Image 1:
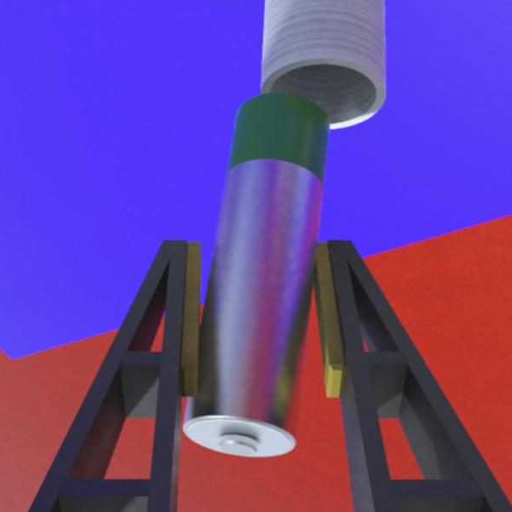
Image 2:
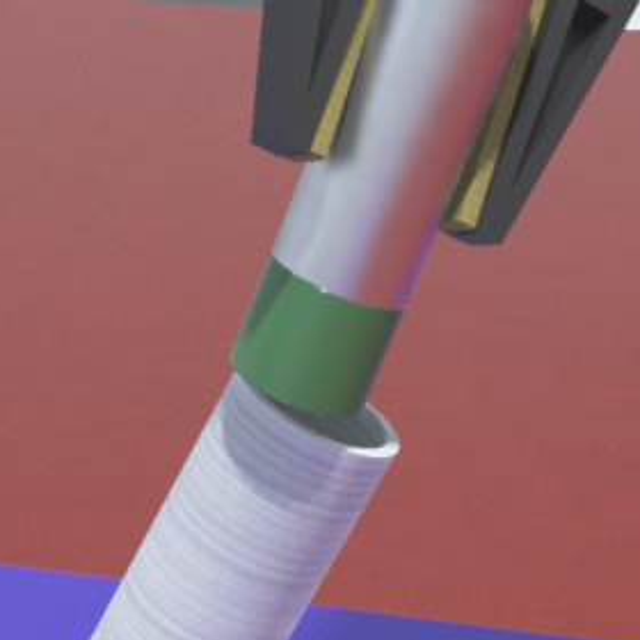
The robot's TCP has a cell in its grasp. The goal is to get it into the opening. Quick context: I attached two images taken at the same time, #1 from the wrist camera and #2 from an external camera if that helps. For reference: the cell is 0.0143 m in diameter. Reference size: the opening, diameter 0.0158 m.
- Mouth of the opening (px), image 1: (322, 95)
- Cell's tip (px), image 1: (283, 121)
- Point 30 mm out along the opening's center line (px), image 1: (319, 282)
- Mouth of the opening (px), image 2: (319, 404)
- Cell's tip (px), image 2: (295, 386)
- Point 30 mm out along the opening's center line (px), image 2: (461, 151)
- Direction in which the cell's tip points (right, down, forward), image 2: [-0.36, 0.86, 0.35]
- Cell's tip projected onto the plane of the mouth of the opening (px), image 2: (283, 407)
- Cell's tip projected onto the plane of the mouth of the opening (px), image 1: (283, 107)
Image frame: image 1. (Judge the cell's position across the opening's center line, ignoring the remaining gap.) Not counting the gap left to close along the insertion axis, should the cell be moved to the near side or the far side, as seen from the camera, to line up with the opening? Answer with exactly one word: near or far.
near
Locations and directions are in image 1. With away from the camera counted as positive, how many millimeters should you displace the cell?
-3 mm
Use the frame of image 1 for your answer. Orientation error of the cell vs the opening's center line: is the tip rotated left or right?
Right
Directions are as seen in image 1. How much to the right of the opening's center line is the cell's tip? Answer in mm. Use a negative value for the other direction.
-6
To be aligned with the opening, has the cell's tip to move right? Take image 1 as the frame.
Yes
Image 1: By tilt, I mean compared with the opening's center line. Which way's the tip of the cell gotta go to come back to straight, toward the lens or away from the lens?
Toward
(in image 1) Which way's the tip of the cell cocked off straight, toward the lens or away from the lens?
Away
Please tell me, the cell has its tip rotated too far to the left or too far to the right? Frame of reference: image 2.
Too far to the right.
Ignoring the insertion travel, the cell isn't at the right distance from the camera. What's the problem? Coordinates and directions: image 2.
It's too close to the camera.
